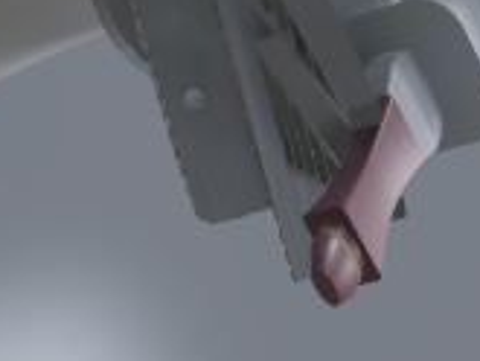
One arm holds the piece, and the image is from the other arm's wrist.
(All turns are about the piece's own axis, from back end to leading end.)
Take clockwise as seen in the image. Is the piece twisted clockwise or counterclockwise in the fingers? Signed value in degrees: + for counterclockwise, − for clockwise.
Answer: 11
